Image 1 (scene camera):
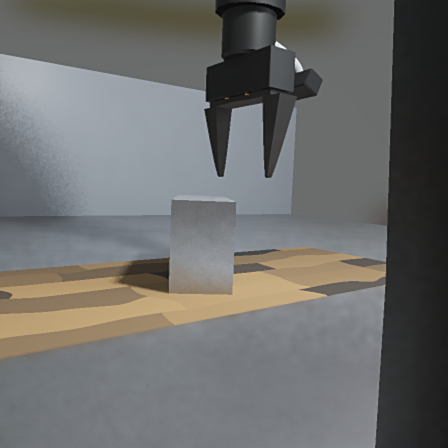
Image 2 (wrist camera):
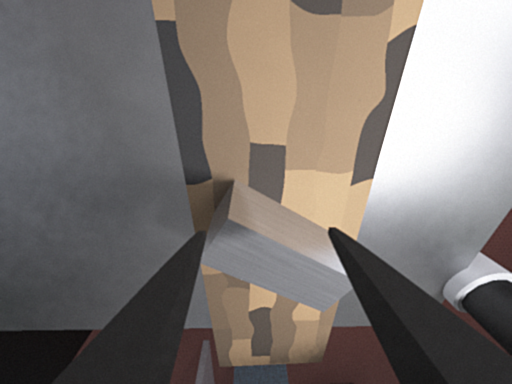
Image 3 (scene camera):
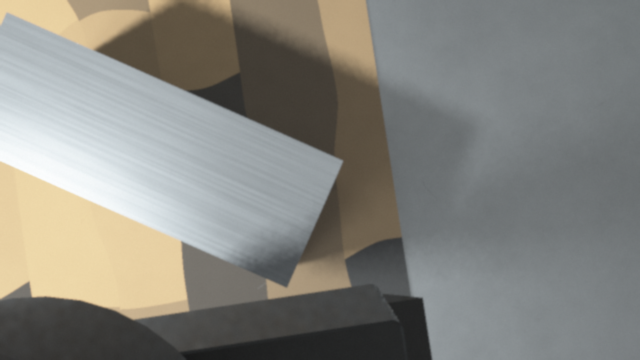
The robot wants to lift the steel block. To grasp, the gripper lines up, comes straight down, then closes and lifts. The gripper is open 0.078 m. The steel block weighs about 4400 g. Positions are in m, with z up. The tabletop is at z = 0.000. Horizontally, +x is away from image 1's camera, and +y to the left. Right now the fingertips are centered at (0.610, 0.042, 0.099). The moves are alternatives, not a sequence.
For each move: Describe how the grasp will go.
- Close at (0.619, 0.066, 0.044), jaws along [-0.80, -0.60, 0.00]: It slips out of the fingers as they lift.
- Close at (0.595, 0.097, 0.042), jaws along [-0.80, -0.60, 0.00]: A finger hits the steel block on the way in.
